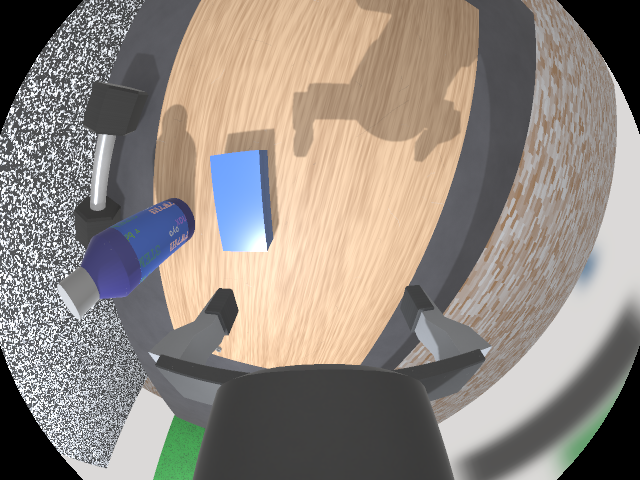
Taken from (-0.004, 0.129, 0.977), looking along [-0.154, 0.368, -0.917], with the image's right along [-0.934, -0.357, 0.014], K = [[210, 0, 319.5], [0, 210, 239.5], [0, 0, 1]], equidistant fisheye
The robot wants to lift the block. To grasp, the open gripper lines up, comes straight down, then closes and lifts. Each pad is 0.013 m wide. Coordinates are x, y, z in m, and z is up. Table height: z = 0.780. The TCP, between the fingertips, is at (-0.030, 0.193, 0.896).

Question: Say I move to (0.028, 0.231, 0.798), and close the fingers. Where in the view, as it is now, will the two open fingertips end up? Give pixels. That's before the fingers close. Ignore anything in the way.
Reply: (210, 245) and (293, 244)

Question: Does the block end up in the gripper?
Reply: Yes.

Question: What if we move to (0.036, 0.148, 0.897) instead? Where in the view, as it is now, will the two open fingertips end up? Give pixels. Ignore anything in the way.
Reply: (138, 182) and (316, 160)

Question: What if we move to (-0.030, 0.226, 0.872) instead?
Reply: (240, 311) and (365, 311)
